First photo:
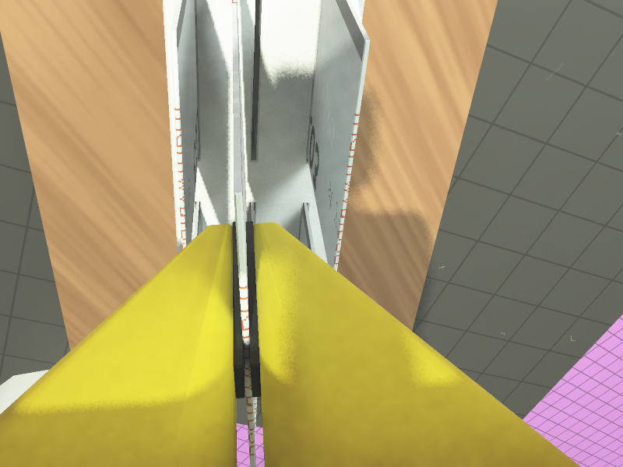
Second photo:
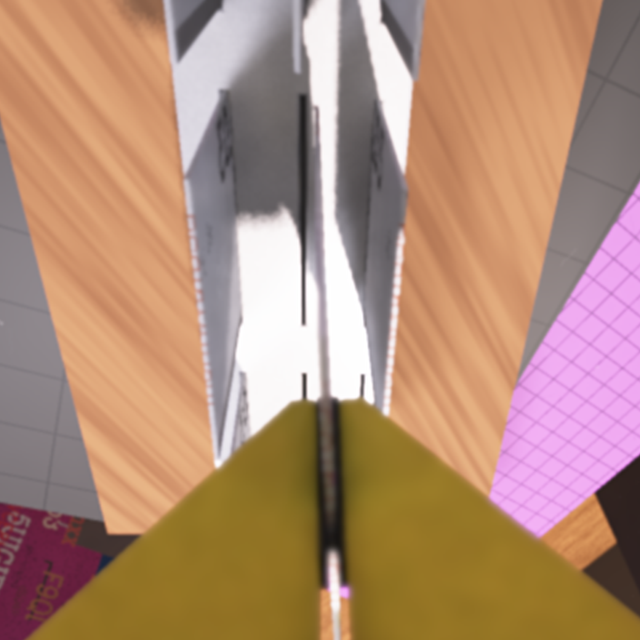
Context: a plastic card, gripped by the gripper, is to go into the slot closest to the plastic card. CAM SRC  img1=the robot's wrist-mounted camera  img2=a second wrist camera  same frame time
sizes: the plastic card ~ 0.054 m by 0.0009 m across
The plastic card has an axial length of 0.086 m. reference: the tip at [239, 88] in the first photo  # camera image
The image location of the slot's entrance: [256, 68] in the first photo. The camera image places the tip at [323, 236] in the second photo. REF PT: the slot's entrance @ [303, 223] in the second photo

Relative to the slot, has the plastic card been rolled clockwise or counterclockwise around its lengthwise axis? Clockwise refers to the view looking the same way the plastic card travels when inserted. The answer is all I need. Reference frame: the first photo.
counterclockwise
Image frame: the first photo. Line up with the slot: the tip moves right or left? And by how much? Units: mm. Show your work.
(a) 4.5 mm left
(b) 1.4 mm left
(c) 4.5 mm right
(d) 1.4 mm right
Tip at [239, 88], slot at [256, 68]
Gap along the axis ≈ 10.0 mm
Pushed straight in, it lands at [238, 72]
Its miss has a component of 17.9 px left
Scale that way ≈ 3.95 px/mm
Offset = 17.9 / 3.95 = 4.5 mm
Answer: c
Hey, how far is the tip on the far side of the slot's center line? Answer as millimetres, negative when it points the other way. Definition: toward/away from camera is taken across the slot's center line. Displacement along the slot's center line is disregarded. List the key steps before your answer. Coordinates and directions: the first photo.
The first photo: tip at [239, 88], slot at [256, 68]
The second photo: tip at [323, 236], slot at [303, 223]
Let g be the gap along the axis, d the offset away from the first photo's camera, and s the offset to the right in the first photo
s ≈ -4.5 mm
In the first photo it looks 4.5 mm out along the axis: 0.39 g + 0.92 d + 0.03 s = 4.5
In the second photo it looks 2.5 mm out along the axis: 0.38 g - 0.92 d + 0.1 s = 2.5
Solving: g = 9.9 mm, d = 0.9 mm
Answer: +0.9
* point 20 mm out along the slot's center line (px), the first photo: [259, 102]
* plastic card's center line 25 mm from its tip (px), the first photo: [240, 139]
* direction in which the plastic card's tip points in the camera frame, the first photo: [-0.10, -0.61, 0.79]
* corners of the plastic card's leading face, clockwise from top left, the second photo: [315, 112], [319, 112], [330, 337], [326, 337]
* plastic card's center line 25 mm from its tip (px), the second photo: [324, 290]
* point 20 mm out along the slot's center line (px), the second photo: [302, 261]
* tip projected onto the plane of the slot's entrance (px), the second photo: [322, 218]
